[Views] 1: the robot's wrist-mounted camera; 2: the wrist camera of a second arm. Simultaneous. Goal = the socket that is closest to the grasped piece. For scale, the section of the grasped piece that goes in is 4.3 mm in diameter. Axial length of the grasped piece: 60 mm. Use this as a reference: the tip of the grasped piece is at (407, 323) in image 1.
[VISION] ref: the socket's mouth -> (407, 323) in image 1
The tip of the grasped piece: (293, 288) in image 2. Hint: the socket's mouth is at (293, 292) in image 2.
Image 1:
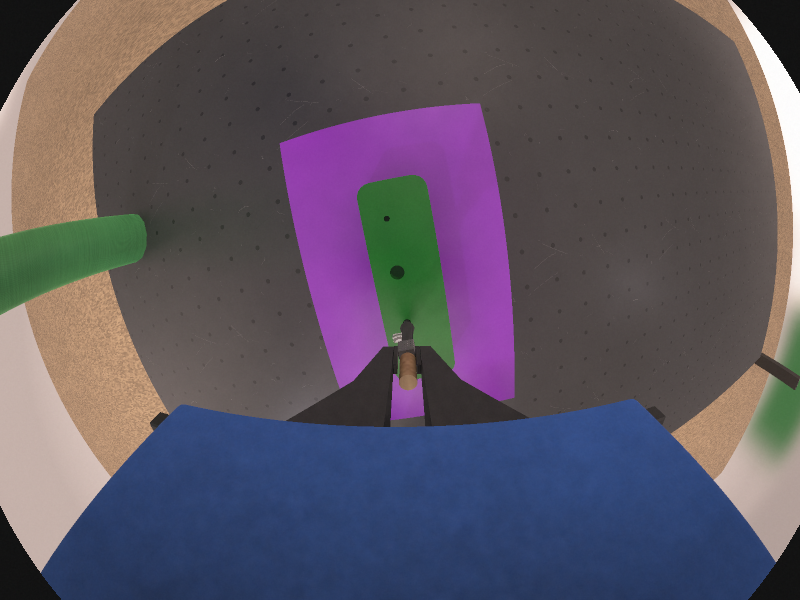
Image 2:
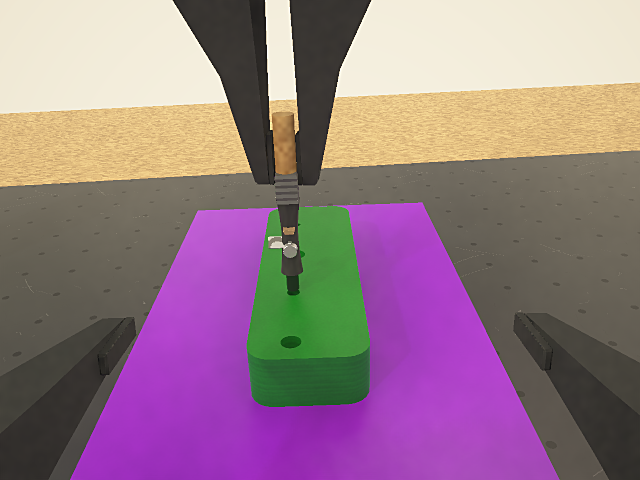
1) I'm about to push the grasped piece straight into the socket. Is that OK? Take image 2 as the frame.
Yes. It's lined up and straight, so guide it straight in.
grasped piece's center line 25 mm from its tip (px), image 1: (407, 342)
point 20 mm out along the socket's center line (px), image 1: (407, 337)
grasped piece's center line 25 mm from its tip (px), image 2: (289, 222)
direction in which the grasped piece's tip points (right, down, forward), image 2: [0.03, 0.90, 0.43]
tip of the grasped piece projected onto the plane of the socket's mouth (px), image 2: (293, 292)
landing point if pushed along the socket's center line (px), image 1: (407, 322)
